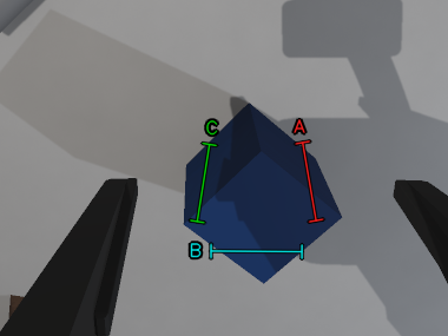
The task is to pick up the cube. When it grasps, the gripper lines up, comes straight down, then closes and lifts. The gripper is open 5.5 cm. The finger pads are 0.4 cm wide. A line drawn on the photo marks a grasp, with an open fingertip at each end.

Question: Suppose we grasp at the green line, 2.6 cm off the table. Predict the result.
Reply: It slips out as the fingers close.
